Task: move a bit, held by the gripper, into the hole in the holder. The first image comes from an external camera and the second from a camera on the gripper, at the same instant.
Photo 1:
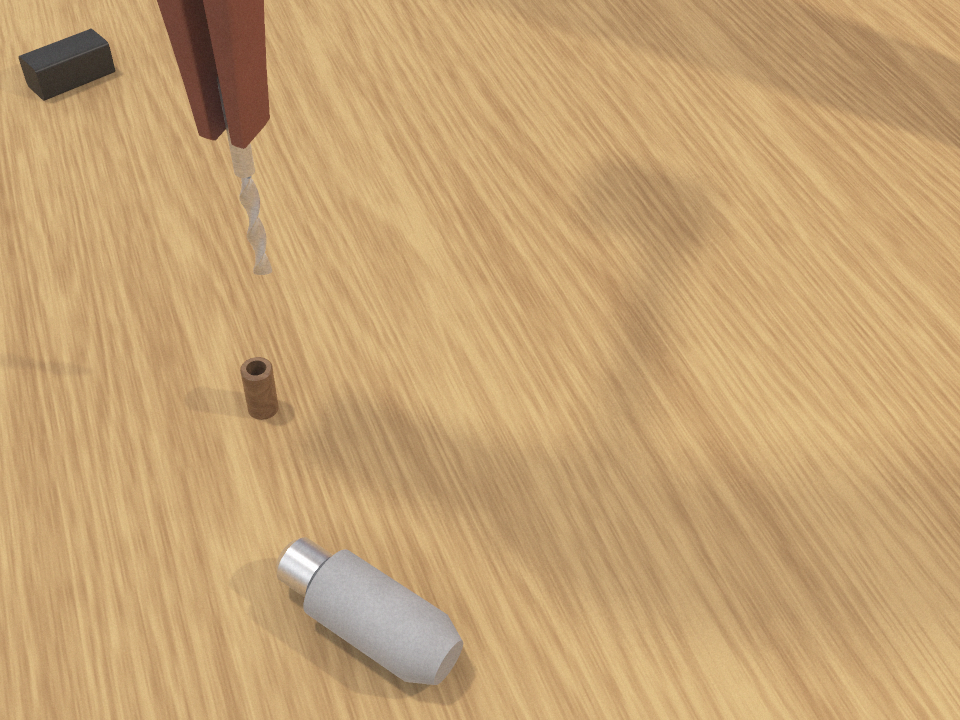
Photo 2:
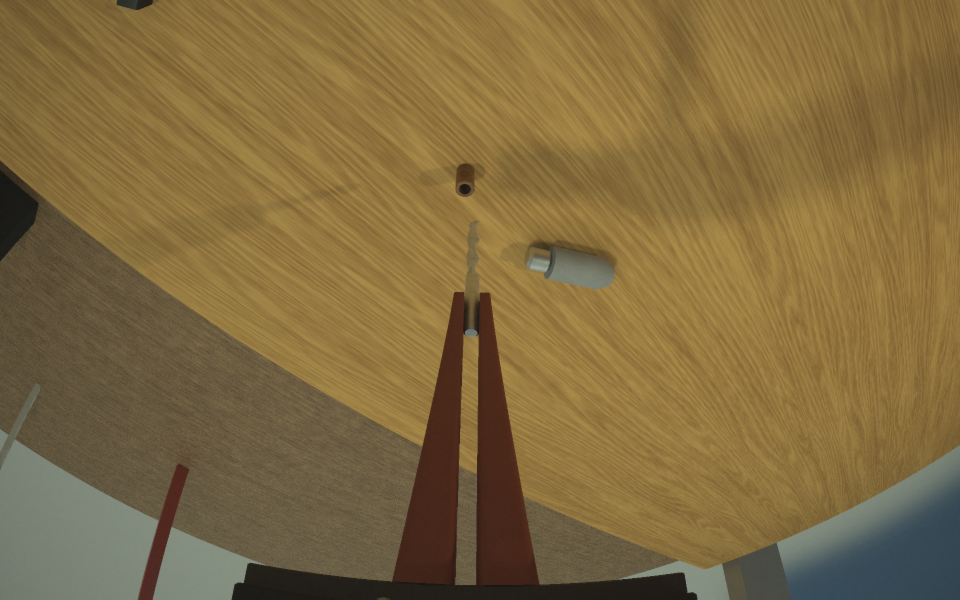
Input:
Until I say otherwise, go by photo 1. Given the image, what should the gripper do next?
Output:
Move the bit 6.2 mm to the left and 1.2 mm toward the viewer. Then guide it straight in.
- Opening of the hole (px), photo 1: (256, 367)
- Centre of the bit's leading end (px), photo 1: (262, 272)
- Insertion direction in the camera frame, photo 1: [-0.04, 0.67, 0.75]
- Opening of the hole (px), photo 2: (464, 189)
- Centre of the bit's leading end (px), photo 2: (473, 223)
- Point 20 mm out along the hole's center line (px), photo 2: (464, 210)
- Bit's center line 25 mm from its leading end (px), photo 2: (472, 260)
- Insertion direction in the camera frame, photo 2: [-0.01, -0.68, 0.73]
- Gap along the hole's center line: 37.3 mm
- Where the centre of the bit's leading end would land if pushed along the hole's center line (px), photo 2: (473, 181)
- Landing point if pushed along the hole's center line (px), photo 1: (276, 361)
